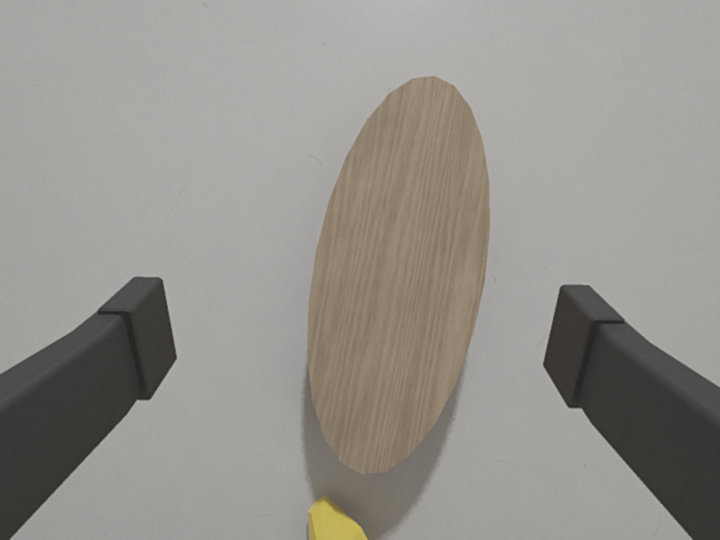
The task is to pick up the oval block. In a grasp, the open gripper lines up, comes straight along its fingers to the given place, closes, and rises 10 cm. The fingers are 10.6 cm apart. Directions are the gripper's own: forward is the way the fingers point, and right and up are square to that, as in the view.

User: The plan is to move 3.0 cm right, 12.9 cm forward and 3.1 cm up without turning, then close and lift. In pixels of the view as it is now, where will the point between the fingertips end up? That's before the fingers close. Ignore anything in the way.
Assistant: (421, 142)

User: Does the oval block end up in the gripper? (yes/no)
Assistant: yes

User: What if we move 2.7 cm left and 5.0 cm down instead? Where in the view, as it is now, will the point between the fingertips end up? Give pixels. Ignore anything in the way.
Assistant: (274, 454)

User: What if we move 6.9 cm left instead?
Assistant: (115, 318)

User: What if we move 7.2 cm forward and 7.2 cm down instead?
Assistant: (359, 373)

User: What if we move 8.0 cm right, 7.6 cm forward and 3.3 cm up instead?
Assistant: (561, 158)

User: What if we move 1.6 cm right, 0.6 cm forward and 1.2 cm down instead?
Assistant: (414, 346)

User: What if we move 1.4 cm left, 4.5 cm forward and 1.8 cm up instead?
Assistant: (321, 211)

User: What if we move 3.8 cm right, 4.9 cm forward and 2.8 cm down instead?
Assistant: (455, 322)
